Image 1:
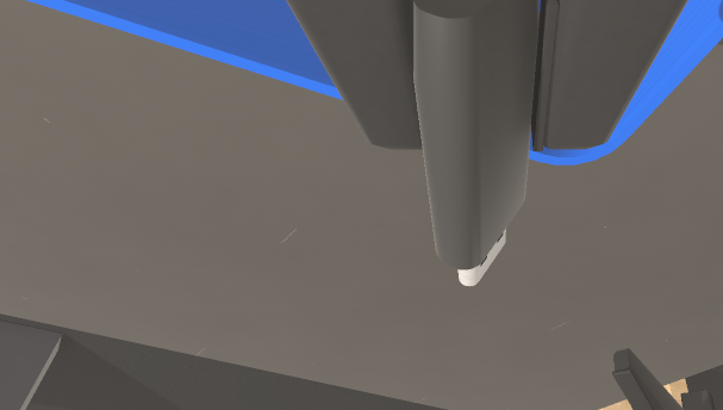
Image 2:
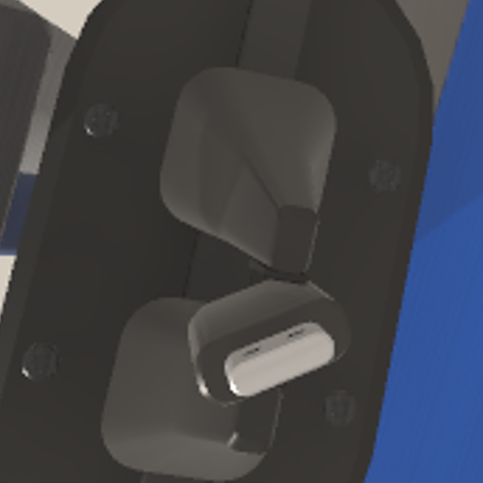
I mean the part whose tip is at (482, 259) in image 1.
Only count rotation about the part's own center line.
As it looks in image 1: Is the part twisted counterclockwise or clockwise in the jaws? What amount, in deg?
31.0° clockwise

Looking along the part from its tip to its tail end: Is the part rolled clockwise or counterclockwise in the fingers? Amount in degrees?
31.0° counterclockwise

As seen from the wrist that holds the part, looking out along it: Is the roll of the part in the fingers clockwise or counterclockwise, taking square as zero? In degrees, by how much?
31.0° clockwise

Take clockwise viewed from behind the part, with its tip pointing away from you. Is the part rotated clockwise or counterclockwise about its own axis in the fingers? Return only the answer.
clockwise
